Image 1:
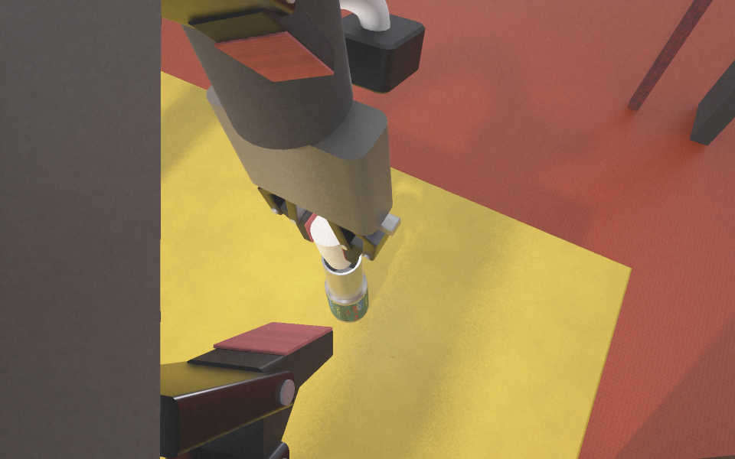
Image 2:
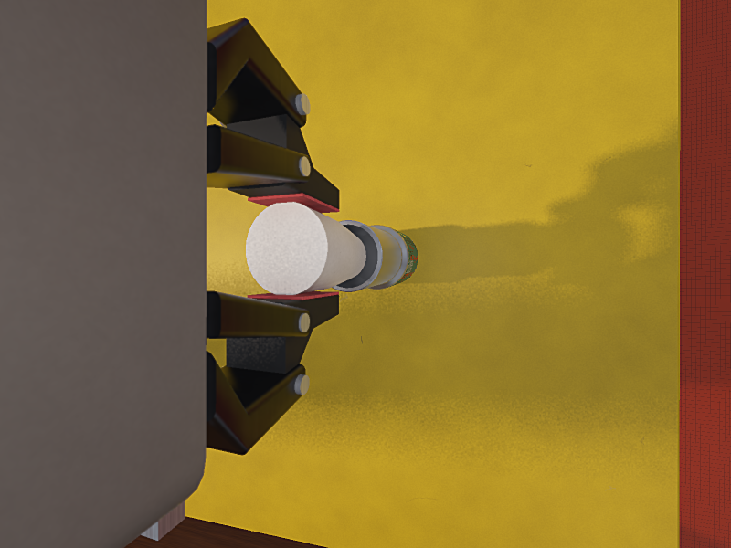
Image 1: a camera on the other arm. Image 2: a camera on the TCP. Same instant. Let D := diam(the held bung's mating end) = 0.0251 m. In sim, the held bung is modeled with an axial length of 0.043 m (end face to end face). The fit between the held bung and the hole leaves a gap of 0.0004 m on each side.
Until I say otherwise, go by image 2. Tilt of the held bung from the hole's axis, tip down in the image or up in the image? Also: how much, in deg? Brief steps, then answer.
Tip at [344, 256]
30 mm back along its center line: [307, 251]
If it were straight, that would be at [312, 255]
The difference has a component of 3.3 px up in the image
At about 3.13 px/mm, that's 3.3 / 3.13 = 1.1 mm
Its back end leans asin(1.1 / 30) = 2° that way, so its tip points down in the image
So: down, 2 degrees

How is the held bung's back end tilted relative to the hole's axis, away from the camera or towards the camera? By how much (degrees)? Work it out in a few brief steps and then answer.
If it were straight, the held bung would be seen about 20° from end-on
It's seen about 23° from end-on
Its back end leans 23 - 20 = 3° away from the camera, so its tip points towards the camera
So: away, 3 degrees

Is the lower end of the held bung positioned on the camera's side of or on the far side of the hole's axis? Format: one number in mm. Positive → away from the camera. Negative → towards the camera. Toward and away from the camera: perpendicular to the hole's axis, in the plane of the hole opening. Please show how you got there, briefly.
Image 2: tip at [344, 256], hole at [347, 256]
Image 1: tip at [340, 257], hole at [341, 256]
Let g be the gap along the axis, d the offset away from image 2's camera, and s the offset downward in image 2
s ≈ 0.0 mm
In image 2 it looks 1.3 mm out along the axis: 0.33 g + 0.95 d = 1.3
In image 1 it looks -0.3 mm out along the axis: 0.47 g - 0.64 d - 0.61 s = -0.3
Solving: g = 0.8 mm, d = 1.1 mm
So: 1.1

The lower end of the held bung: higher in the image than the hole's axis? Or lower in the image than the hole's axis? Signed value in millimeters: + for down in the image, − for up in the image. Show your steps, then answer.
Tip at [344, 256], hole at [347, 256]
Gap along the axis ≈ 0.8 mm
Pushed straight in, it lands at [344, 256]
Its miss has a component of 0.1 px up in the image
Scale that way ≈ 2.46 px/mm
Offset = 0.1 / 2.46 = 0.0 mm
So: 0.0
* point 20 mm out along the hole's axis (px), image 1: [339, 243]
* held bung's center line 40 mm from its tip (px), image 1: [331, 230]
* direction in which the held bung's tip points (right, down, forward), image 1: [0.08, 0.49, 0.87]
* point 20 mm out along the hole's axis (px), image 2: [328, 255]
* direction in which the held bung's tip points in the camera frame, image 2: [0.32, 0.00, 0.95]
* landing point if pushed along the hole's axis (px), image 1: [340, 257]
